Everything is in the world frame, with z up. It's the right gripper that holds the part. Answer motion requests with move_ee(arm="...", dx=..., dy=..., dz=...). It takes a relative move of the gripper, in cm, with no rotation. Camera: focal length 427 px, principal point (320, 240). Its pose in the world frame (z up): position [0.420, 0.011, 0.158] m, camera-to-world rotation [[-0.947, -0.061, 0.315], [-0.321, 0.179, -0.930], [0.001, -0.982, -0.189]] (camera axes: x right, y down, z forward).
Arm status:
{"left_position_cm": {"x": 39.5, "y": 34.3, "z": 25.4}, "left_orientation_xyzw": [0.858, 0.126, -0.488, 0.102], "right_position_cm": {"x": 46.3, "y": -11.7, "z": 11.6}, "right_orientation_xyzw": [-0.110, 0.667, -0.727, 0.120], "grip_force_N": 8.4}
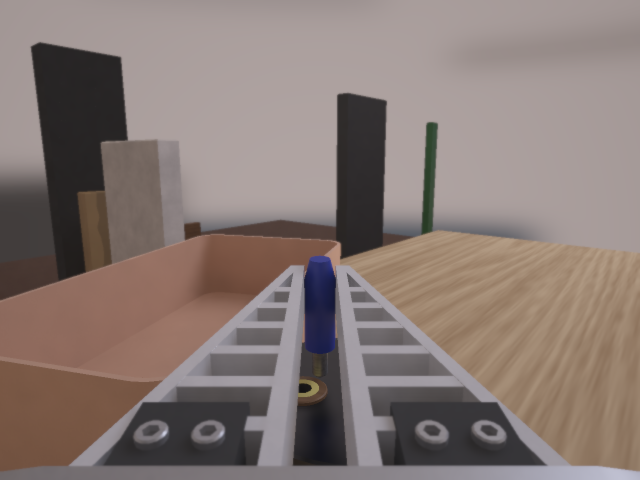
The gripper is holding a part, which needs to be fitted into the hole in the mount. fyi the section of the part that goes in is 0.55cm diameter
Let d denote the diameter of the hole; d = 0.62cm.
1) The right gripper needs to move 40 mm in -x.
move_ee(arm="right", dx=-4.0, dy=0.0, dz=0.0)
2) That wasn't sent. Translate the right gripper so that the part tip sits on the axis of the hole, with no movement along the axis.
move_ee(arm="right", dx=0.3, dy=0.9, dz=0.0)
